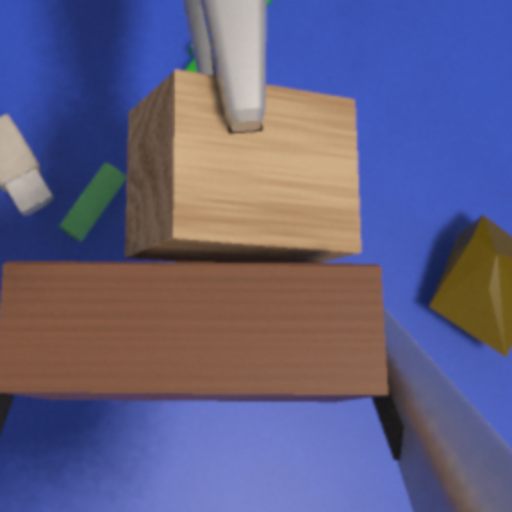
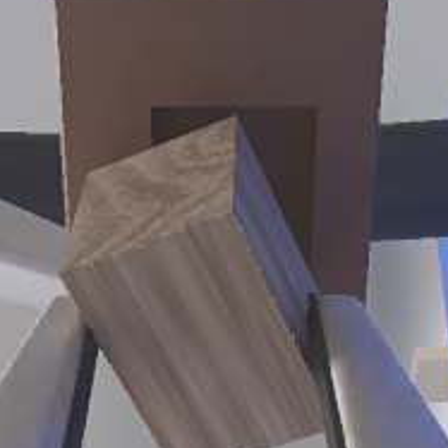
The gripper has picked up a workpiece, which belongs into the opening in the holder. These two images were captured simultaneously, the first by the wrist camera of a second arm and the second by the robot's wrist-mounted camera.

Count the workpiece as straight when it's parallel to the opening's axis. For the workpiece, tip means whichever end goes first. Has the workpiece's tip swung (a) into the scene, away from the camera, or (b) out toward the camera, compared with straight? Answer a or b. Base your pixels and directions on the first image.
a
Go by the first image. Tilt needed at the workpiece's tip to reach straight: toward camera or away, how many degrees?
Toward, 2°
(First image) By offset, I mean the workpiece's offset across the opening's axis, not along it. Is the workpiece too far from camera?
No
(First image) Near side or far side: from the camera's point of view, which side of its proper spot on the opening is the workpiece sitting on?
Near side
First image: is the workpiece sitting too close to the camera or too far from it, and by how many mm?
too close to the camera, 3.8 mm
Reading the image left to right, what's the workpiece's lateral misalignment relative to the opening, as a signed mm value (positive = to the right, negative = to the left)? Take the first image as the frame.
+2.0 mm
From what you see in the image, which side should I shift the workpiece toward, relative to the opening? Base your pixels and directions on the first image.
The left
